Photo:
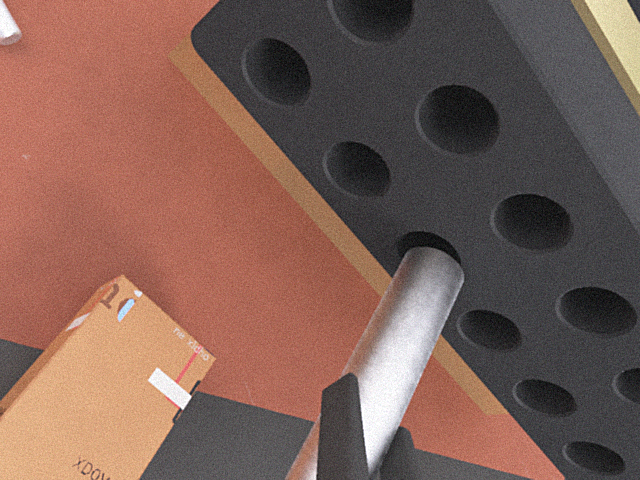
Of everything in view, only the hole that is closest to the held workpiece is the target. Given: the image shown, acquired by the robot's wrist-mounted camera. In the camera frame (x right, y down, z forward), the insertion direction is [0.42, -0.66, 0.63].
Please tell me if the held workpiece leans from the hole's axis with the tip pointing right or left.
right
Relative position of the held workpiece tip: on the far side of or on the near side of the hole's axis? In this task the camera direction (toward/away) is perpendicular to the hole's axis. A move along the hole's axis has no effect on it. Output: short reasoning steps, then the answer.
Tip at x=433, y=268, hole at x=426, y=256
Gap along the axis ≈ 1.1 mm
Pushed straight in, it lands at x=434, y=266
Its miss has a component of 5.6 px to the far side
Scale that way ≈ 2.16 px/mm
Offset = 5.6 / 2.16 = 2.6 mm
So: far side
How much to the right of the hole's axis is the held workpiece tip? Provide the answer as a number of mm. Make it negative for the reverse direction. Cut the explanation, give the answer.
3.4
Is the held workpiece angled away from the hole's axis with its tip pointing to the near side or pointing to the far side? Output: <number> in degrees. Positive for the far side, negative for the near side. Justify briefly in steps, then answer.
Tip at x=433, y=268
50 mm back along its center line: x=365, y=406
If it were straight, that would be at x=375, y=403
The difference has a component of 8.2 px to the far side
At about 1.81 px/mm, that's 8.2 / 1.81 = 4.5 mm
Its tail end leans asin(4.5 / 50) = 5° that way, so its tip points to the near side
So: -5
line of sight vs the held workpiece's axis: 54°
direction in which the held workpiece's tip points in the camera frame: [0.46, -0.70, 0.55]
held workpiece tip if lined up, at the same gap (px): x=425, y=259
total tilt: 6°
